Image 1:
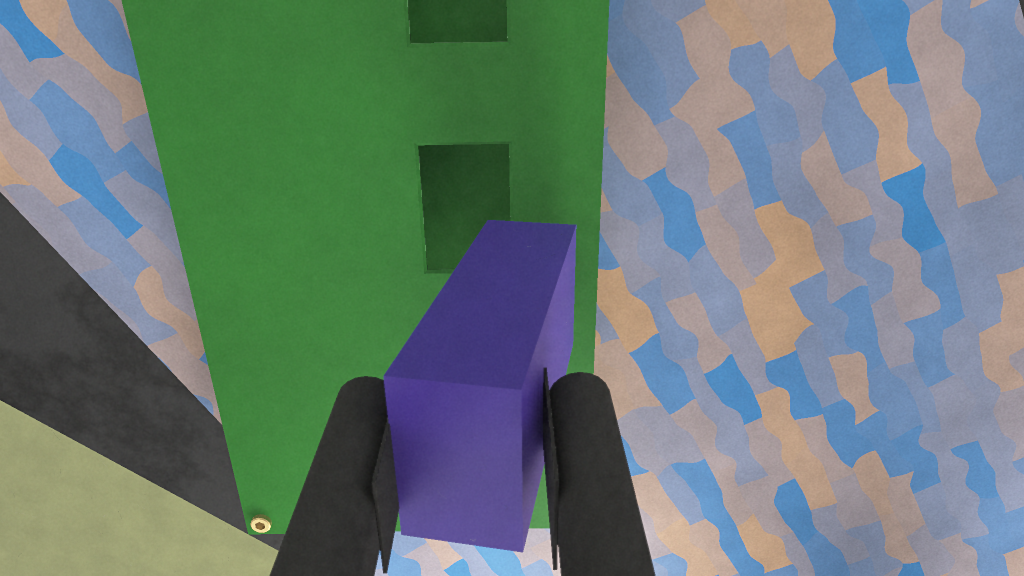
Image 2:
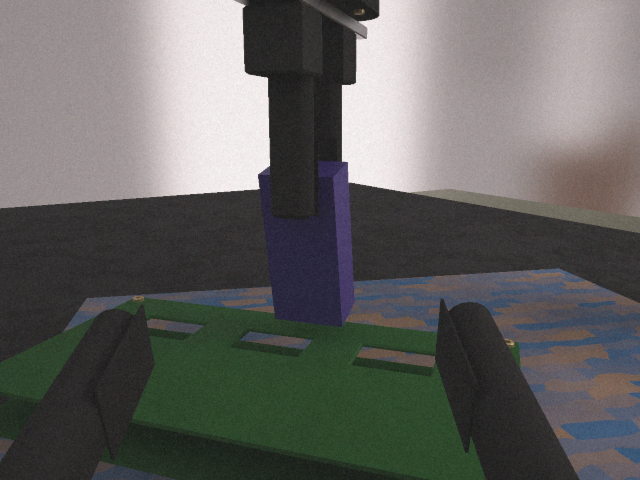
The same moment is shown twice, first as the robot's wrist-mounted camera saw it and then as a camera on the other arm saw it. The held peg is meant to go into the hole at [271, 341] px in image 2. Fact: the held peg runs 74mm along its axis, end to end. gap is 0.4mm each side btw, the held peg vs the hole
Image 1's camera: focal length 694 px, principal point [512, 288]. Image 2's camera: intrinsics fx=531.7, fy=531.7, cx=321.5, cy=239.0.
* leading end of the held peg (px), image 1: [531, 283]
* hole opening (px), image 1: [466, 210]
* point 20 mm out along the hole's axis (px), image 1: [462, 237]
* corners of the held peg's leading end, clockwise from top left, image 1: [487, 219], [576, 224], [573, 343], [491, 336]
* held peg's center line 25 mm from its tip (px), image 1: [513, 329]
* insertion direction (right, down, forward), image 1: [-0.01, -0.43, 0.90]
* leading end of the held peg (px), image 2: [315, 310]
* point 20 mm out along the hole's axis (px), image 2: [270, 302]
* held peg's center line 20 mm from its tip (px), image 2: [312, 275]
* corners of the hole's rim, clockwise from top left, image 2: [227, 346], [249, 328], [314, 336], [296, 356]
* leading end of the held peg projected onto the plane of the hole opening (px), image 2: [315, 332]
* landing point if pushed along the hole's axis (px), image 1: [530, 265]
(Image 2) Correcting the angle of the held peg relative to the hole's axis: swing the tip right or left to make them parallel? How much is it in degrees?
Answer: 4 deg left
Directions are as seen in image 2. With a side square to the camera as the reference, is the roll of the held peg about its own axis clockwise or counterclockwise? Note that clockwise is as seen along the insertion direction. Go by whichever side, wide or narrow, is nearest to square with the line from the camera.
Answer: clockwise
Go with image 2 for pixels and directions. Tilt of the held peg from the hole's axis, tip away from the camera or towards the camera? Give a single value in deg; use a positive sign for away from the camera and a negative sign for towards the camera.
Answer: 11
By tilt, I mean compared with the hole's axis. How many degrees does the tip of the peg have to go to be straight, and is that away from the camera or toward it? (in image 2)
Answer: 11°, toward the camera
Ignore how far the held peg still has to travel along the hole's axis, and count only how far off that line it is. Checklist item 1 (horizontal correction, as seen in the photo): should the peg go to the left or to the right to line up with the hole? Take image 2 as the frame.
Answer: Left
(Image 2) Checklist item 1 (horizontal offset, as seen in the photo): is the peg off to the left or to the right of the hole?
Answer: Right
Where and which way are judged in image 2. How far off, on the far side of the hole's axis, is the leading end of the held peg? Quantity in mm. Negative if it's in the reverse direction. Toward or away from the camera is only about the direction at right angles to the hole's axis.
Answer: 9.6
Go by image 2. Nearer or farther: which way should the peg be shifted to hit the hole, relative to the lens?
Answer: Nearer
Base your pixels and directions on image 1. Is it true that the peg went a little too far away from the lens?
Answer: Yes
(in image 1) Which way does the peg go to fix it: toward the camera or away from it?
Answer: Toward the camera, 15.9 mm.
